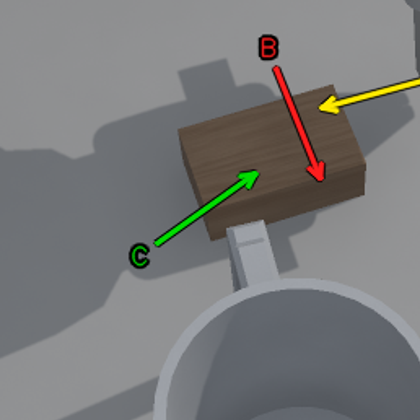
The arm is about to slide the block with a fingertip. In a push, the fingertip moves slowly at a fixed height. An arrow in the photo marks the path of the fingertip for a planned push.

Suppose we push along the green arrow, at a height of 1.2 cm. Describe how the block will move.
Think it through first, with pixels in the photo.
The push goes from (157, 243) to (255, 173).
In the photo, it goes mostly right.
The center of mass is at (272, 162).
The push's line passes through the center of mass.
Pushing right, through the center of mass, slides it with almost no turn.
Answer: It slides along with almost no turn.
